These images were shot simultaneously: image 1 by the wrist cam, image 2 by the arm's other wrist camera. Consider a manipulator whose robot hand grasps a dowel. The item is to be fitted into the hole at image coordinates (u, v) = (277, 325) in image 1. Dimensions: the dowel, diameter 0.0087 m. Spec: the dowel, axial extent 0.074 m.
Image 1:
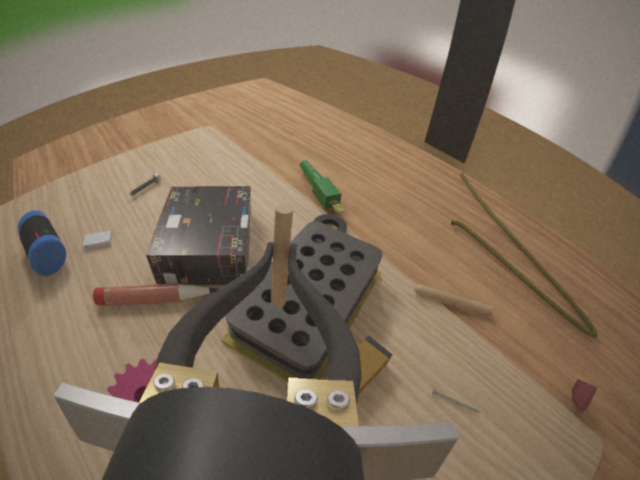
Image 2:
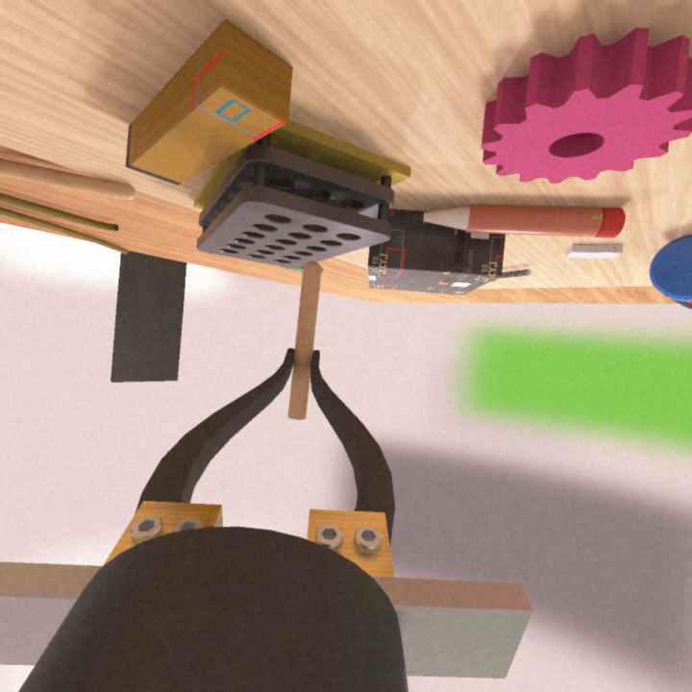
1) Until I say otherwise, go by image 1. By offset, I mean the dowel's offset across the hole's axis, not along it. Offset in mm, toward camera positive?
-7 mm
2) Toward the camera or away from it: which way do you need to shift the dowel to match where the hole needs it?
Toward
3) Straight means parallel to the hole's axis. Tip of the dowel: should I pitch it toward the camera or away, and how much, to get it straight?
Away, 2.4°
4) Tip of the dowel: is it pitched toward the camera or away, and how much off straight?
Toward, 2.4°
